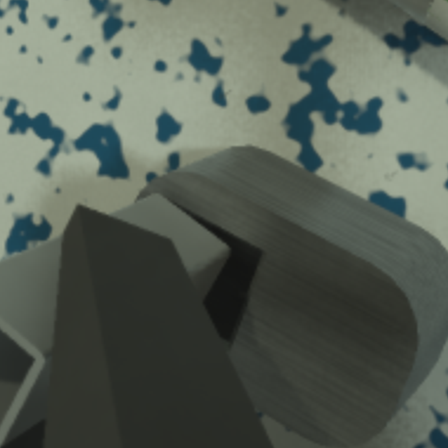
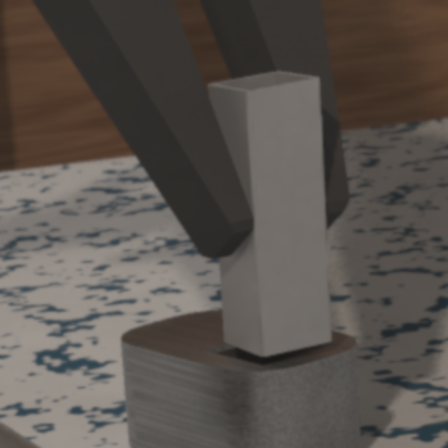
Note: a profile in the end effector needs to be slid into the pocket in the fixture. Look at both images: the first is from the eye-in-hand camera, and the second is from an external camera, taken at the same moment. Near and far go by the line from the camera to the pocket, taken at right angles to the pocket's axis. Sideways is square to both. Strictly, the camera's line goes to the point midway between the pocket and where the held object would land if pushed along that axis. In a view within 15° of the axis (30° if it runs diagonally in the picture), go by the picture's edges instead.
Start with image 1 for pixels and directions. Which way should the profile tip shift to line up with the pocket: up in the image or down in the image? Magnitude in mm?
4.2 mm down
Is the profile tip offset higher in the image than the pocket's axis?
yes
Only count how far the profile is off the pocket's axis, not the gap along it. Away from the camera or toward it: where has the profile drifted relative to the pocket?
Away from it
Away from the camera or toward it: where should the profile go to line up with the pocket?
Toward it
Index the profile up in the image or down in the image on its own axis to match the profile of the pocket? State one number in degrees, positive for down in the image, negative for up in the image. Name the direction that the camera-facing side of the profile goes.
-9
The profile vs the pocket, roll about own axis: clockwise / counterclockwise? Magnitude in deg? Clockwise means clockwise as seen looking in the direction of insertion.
9 deg clockwise
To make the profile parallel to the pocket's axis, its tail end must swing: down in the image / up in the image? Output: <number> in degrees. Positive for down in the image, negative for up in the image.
0
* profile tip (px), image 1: (171, 258)
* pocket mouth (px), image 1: (199, 275)
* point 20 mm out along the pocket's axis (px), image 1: (133, 314)
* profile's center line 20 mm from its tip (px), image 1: (102, 295)
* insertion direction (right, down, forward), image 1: [0.49, -0.11, 0.86]
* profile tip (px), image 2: (277, 341)
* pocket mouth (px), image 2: (269, 347)
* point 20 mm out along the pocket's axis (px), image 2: (263, 244)
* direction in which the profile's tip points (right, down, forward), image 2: [0.13, 0.93, 0.33]
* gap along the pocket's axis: 2.3 mm
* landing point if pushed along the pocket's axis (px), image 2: (278, 352)
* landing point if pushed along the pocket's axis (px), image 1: (178, 254)
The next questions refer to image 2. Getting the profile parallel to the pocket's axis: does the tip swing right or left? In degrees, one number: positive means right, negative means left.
0
